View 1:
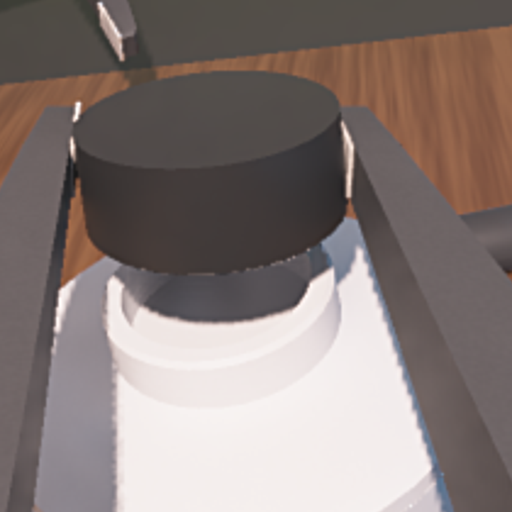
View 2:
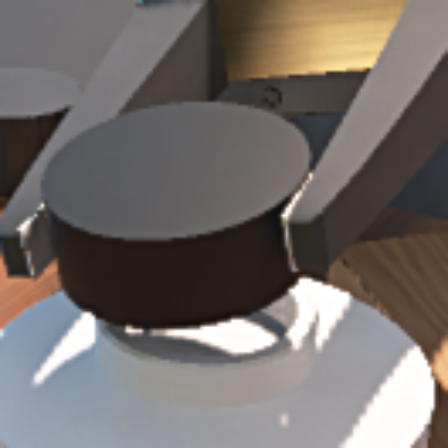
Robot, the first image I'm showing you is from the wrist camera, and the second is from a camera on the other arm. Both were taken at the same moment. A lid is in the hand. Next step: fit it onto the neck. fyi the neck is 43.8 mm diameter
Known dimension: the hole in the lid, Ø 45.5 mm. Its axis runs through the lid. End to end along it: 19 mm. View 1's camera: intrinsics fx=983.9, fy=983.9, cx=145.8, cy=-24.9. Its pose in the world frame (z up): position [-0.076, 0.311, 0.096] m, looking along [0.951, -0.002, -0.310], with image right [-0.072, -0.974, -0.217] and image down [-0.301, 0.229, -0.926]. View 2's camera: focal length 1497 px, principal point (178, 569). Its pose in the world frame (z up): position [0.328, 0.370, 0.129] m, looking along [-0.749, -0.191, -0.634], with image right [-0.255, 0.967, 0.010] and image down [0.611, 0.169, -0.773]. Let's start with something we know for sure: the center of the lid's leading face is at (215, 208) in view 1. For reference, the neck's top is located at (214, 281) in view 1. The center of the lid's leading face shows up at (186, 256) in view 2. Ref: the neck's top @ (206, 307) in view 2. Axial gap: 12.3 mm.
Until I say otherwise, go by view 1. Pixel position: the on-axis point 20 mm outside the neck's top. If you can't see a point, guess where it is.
(192, 188)

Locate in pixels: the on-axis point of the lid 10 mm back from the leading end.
(209, 158)

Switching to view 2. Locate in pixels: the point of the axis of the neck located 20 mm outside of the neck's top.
(209, 211)

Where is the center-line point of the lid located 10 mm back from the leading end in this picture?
(180, 209)

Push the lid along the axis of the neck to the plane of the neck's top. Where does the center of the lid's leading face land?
(185, 315)

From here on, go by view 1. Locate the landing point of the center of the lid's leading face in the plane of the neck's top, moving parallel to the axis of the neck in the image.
(228, 264)

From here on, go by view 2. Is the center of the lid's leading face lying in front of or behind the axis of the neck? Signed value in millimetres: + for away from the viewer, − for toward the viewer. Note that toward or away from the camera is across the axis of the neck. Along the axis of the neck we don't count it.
-3.2

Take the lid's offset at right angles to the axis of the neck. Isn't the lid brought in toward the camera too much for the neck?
Yes

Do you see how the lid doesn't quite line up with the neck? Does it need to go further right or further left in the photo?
It needs to go further right.

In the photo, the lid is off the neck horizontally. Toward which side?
The left side

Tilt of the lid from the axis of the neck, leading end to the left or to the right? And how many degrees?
7° right

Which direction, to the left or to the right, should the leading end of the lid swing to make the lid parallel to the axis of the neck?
left

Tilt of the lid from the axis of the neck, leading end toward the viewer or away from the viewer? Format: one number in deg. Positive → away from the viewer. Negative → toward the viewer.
+4

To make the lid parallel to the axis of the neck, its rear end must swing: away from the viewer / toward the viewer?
away
